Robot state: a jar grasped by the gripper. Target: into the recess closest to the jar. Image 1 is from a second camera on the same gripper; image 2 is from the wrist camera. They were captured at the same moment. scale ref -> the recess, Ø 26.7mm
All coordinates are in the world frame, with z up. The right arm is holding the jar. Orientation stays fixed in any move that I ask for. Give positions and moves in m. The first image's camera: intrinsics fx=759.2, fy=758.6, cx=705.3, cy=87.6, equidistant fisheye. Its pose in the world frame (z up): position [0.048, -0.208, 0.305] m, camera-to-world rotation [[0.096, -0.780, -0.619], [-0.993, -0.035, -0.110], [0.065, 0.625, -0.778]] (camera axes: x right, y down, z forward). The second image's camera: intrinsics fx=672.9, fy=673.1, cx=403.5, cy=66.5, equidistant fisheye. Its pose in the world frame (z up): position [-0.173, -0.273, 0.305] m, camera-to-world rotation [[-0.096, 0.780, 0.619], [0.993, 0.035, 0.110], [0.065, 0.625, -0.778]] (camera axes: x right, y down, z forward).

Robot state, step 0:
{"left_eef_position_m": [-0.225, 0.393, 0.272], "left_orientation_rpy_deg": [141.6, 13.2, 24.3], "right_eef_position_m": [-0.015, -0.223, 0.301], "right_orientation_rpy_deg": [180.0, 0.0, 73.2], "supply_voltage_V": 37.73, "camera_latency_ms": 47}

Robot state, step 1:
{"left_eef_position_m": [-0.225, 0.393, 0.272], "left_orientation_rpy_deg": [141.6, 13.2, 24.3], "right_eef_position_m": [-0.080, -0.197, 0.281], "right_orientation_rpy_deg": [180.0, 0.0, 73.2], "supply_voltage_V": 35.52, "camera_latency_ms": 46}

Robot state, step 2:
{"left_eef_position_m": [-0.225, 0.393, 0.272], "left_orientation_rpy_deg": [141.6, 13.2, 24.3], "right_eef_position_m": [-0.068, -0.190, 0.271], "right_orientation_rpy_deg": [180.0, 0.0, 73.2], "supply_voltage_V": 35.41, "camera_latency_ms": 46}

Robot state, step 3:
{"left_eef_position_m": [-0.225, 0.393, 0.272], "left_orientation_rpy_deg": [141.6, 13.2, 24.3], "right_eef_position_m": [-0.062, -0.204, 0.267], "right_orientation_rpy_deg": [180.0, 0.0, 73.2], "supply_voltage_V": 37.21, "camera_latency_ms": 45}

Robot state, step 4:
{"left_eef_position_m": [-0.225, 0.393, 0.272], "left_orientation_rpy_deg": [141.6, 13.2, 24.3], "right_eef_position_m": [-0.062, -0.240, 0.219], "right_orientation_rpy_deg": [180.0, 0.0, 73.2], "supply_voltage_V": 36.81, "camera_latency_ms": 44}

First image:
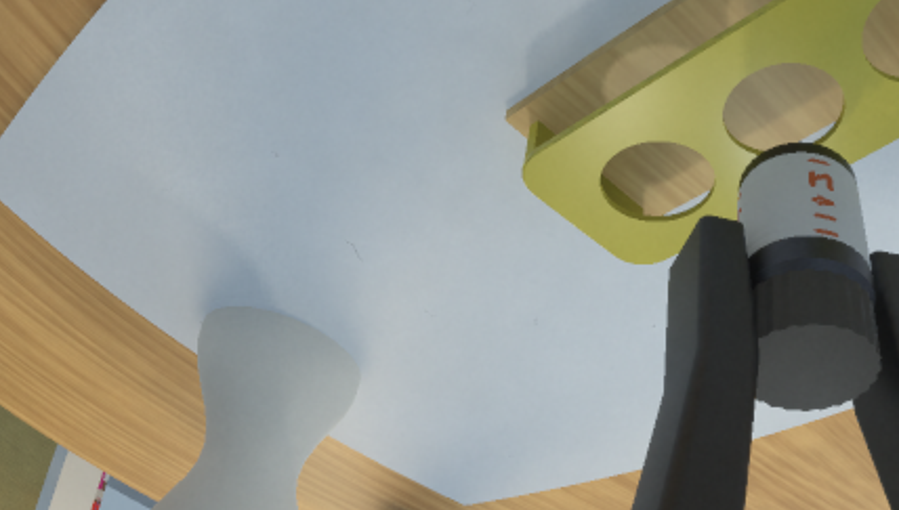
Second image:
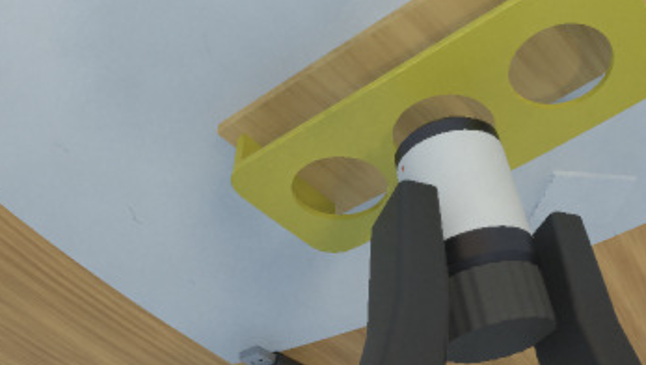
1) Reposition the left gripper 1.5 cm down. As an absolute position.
[-0.225, 0.393, 0.257]

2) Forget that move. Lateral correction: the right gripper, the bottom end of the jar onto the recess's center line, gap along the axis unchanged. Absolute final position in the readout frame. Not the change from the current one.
[-0.053, -0.238, 0.219]
